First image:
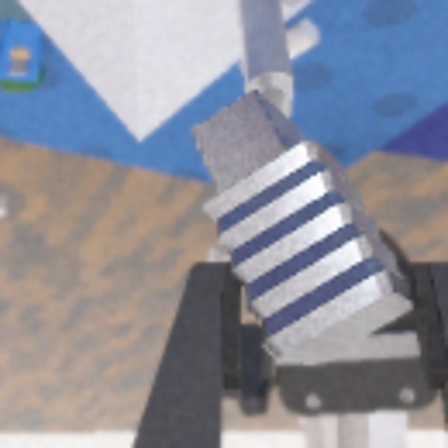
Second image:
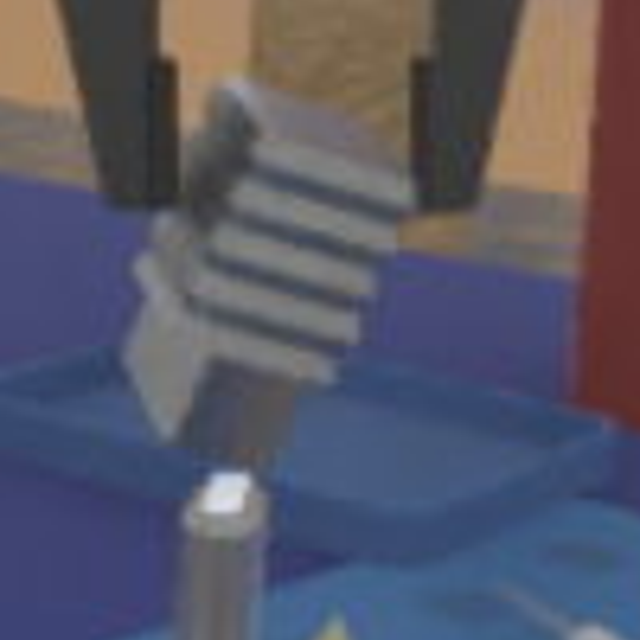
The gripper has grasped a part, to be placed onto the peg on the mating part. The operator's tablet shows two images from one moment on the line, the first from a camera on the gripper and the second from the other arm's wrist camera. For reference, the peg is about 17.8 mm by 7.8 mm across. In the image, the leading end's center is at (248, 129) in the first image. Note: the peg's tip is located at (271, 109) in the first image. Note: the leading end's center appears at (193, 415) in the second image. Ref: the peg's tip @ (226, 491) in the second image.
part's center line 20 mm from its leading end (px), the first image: (303, 237)
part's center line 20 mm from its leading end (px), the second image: (265, 251)
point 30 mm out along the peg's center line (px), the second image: (245, 215)
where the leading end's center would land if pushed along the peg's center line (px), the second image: (189, 472)
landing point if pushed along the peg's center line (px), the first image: (244, 95)
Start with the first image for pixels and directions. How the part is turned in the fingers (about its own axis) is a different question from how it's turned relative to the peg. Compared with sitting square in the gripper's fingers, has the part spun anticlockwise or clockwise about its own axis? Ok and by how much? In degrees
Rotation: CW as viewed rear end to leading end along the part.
24° anticlockwise
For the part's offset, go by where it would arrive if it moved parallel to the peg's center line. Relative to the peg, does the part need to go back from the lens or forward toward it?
Back from the lens, 5.6 mm.
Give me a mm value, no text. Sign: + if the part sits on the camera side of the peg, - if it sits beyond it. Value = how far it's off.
5.6
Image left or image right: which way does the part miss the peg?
Image left
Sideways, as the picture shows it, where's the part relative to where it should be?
Too far left
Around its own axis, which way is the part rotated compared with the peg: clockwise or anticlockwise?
anticlockwise
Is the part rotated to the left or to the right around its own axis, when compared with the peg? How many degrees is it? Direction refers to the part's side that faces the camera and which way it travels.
25° left
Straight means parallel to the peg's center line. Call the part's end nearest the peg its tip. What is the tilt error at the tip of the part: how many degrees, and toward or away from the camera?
4° toward the camera
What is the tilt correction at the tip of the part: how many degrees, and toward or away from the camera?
4° away from the camera
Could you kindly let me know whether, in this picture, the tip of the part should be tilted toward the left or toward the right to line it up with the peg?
The tip should be tilted toward the right.
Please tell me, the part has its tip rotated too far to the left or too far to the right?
Too far to the left.
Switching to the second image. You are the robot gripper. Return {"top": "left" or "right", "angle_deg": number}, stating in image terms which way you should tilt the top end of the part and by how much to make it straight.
{"top": "left", "angle_deg": 19}
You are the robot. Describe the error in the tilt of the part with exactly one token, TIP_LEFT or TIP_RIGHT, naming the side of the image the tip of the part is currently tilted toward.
TIP_LEFT
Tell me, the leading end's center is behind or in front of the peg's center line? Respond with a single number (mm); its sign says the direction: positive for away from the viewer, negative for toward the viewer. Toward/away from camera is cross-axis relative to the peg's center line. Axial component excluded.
5.7
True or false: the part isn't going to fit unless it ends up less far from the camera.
True
